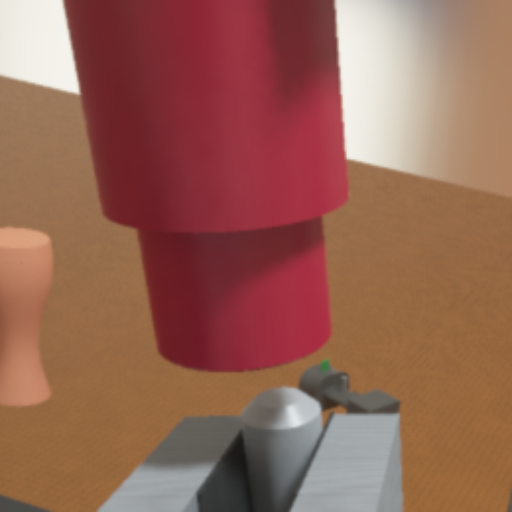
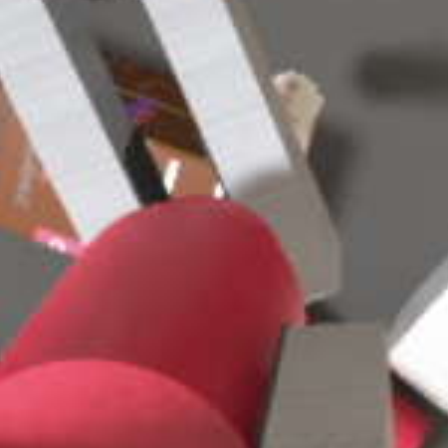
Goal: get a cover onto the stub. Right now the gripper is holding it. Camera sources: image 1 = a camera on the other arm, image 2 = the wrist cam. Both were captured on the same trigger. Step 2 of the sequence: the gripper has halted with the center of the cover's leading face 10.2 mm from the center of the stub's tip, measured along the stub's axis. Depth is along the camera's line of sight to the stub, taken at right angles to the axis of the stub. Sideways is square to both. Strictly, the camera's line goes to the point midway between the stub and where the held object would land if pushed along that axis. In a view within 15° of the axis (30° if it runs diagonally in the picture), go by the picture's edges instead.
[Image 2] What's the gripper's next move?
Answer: Move the cover 2.2 mm right and 5.1 mm away from the camera. Then guide it straight on.
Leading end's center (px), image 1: x=246, y=338
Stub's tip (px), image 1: x=279, y=397
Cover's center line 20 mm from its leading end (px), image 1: x=224, y=167
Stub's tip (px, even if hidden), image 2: x=217, y=292
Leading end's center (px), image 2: x=205, y=274
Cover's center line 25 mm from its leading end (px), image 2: x=174, y=343
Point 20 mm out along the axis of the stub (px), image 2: x=196, y=344
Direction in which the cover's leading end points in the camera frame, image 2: [-0.04, -0.32, 0.95]
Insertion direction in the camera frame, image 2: [-0.04, -0.32, 0.95]
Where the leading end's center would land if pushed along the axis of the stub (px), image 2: x=215, y=251
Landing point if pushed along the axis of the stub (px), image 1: x=256, y=416
